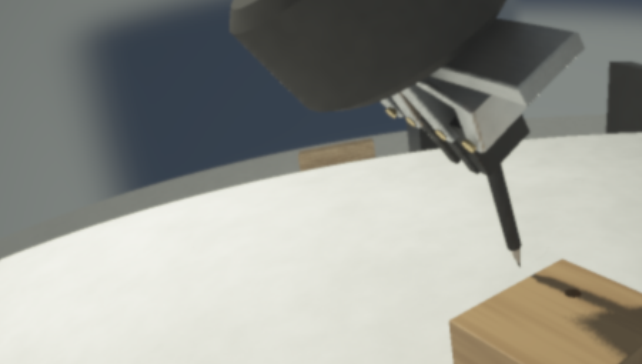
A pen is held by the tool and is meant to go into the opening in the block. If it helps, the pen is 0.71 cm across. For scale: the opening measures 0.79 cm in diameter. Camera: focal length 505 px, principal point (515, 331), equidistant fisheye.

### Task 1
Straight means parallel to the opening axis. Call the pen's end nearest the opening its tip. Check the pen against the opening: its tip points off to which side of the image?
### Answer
Right

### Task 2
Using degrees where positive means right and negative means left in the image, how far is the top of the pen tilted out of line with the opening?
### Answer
-9°

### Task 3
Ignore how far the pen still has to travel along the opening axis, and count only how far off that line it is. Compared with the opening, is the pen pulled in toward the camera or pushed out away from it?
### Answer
Pushed out

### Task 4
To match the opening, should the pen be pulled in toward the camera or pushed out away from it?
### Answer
Pulled in

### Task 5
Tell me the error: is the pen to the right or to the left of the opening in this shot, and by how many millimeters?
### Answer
To the left, 24.6 millimeters

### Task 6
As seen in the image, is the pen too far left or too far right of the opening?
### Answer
Too far left

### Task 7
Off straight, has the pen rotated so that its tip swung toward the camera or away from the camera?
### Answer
Away from the camera

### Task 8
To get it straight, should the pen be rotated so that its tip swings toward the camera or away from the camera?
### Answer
Toward the camera

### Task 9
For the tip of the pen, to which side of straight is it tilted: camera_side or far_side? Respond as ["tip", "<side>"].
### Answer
["tip", "far_side"]
